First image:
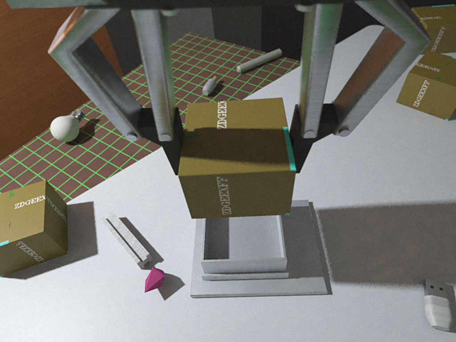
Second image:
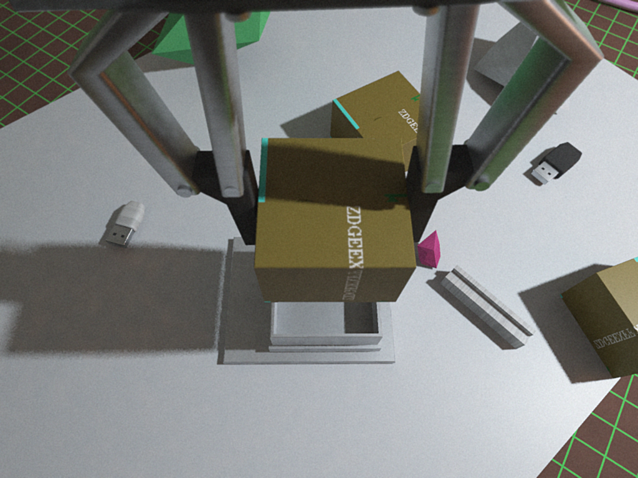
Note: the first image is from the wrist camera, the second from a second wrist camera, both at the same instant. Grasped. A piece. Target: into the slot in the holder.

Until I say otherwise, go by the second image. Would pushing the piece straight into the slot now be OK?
Yes. It's lined up and straight, so slide it straight in.
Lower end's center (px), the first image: (239, 179)
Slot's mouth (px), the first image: (242, 223)
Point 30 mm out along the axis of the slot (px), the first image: (240, 199)
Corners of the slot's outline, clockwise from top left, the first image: (206, 195), (275, 191), (284, 257), (203, 259)
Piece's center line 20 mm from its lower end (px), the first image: (237, 155)
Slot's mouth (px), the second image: (325, 284)
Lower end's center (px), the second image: (329, 243)
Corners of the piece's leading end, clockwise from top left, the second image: (269, 190), (385, 191), (395, 302), (264, 302)
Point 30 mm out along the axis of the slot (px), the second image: (327, 261)
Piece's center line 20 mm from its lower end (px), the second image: (331, 220)
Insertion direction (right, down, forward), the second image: [-0.02, 0.43, 0.90]
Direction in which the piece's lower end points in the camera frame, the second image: [-0.02, 0.43, 0.90]
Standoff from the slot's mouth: 50.3 mm
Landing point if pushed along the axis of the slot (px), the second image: (325, 284)
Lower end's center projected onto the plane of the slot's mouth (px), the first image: (242, 223)
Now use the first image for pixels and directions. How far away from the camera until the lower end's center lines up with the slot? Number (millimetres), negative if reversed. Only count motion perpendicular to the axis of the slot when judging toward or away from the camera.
0.0
